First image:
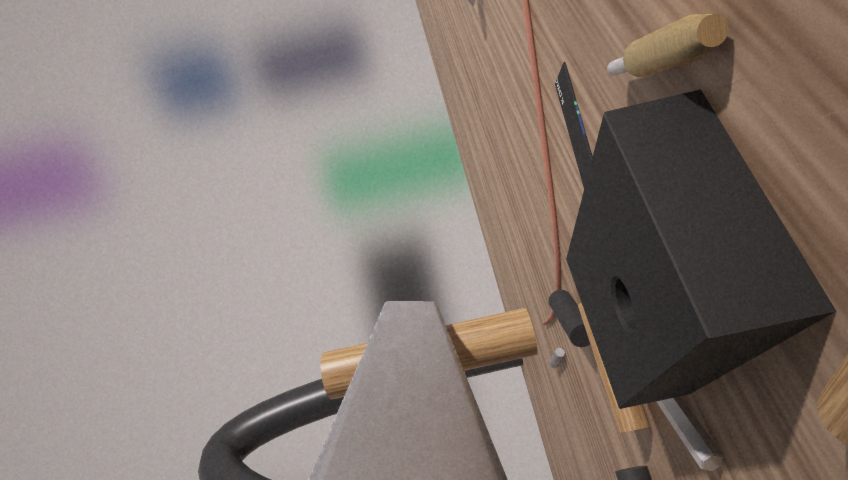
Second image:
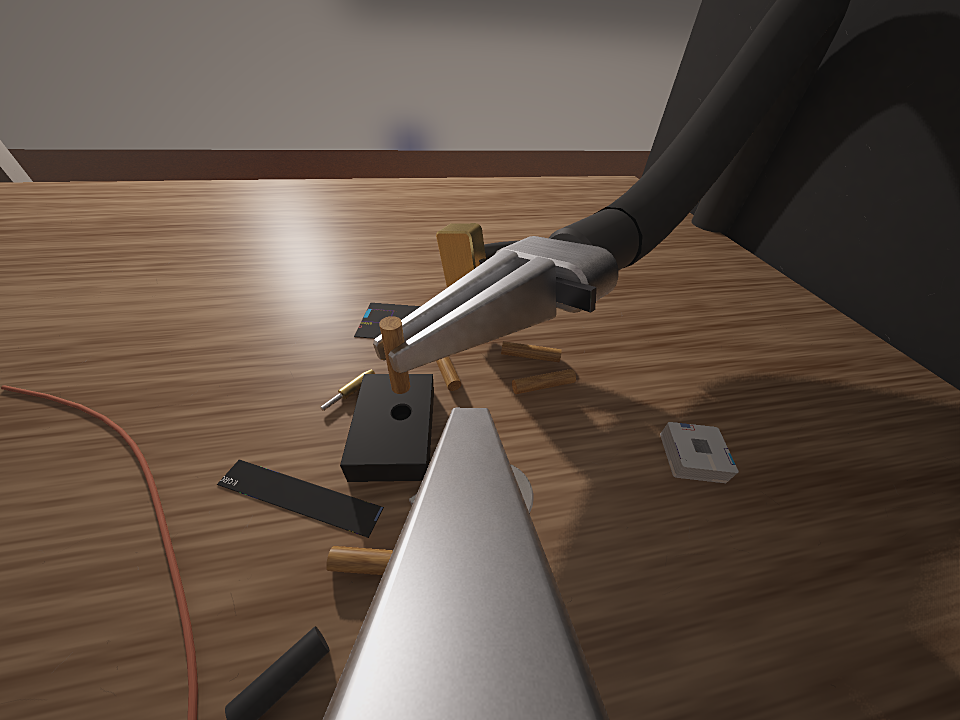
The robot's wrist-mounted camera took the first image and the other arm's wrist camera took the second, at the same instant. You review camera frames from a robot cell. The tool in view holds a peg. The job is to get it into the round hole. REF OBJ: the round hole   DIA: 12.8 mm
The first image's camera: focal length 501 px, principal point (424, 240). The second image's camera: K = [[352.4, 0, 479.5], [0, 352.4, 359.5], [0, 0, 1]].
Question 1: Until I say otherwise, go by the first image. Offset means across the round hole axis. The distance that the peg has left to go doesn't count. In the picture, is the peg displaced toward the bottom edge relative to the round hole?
Yes
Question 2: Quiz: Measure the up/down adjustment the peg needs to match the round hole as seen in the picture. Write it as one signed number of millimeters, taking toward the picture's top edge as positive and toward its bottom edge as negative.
+2 mm
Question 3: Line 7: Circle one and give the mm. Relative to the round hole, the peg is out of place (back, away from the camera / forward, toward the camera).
Forward, toward the camera, 2 mm
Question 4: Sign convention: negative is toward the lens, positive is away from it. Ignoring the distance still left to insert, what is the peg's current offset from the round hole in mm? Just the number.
-2
